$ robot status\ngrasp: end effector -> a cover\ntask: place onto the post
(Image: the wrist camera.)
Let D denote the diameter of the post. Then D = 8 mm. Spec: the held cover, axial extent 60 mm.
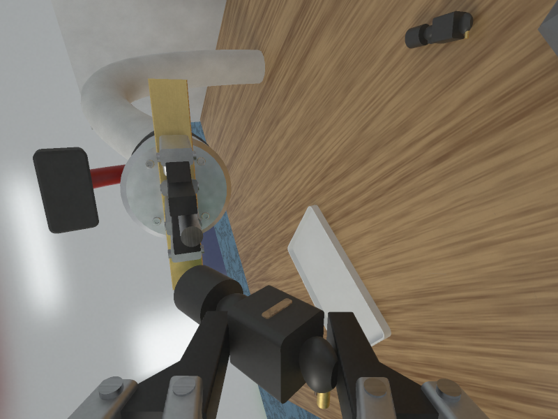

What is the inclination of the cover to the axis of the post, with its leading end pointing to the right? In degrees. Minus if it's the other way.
-28.7
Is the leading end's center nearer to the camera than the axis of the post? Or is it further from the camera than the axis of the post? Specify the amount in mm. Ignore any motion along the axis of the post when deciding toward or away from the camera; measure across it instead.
Further, 18.1 mm
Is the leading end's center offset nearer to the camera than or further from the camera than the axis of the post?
Further
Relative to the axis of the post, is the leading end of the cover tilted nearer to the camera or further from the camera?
Nearer
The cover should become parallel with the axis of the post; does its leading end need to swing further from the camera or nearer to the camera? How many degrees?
Further, 3.2°
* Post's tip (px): [192, 236]
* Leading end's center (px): [195, 288]
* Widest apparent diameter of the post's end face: 23 px
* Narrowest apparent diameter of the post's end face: 20 px
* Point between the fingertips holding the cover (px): [279, 326]
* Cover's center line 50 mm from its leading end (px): [302, 354]
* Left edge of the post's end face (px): [180, 238]
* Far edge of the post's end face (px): [193, 246]
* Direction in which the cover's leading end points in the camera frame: [-0.74, -0.19, 0.64]
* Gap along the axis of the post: 5.8 mm
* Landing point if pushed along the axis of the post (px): [194, 281]
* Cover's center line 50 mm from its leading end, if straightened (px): [214, 397]
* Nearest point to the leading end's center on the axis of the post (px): [193, 242]
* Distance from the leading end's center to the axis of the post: 18.3 mm
